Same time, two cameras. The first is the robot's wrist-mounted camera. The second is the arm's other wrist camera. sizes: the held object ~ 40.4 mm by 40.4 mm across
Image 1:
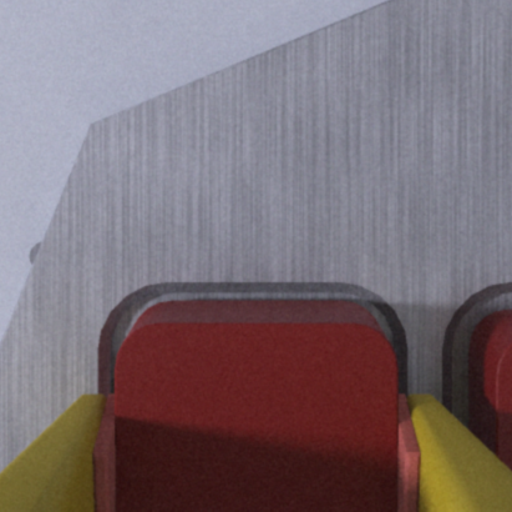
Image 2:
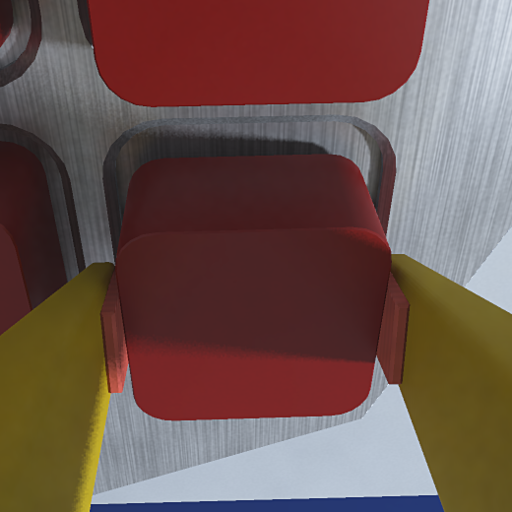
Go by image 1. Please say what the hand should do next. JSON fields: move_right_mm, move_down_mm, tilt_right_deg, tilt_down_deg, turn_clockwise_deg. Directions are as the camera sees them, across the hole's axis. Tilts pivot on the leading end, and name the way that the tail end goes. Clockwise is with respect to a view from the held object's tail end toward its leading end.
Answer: {"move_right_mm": -0.6, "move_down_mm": 2.0, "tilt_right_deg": 0, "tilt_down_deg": 0, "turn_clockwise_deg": 0}
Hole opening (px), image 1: (252, 437)
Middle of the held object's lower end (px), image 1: (256, 425)
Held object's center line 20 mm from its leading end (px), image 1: (256, 460)
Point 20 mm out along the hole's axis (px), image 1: (253, 474)
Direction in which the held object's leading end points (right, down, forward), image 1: [0.00, -0.01, 1.00]
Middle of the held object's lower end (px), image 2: (246, 252)
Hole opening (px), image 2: (249, 242)
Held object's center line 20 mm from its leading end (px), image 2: (252, 327)
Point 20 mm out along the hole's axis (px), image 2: (255, 316)
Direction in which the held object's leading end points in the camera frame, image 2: [-0.03, -0.59, 0.81]
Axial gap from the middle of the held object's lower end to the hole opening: 0 mm
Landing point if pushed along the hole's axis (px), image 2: (245, 251)
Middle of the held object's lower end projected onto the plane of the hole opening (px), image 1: (256, 425)

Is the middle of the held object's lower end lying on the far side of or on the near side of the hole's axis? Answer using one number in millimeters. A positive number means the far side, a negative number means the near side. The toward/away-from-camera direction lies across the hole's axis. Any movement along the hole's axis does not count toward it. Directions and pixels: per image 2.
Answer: 2
